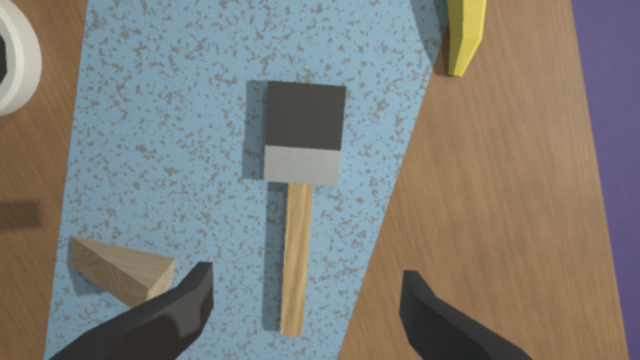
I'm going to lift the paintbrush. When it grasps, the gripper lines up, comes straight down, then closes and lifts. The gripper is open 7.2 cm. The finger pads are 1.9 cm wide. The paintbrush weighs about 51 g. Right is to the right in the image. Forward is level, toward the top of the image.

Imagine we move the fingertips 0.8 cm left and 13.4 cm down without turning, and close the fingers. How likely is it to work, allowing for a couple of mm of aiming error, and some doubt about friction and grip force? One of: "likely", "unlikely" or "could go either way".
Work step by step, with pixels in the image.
Open fingertips: [250, 190] and [352, 195]
Their height above the table: 2.2 cm
Way in: clear.
Between the pads: nothing. They close 0.9 cm short of it.
Answer: unlikely
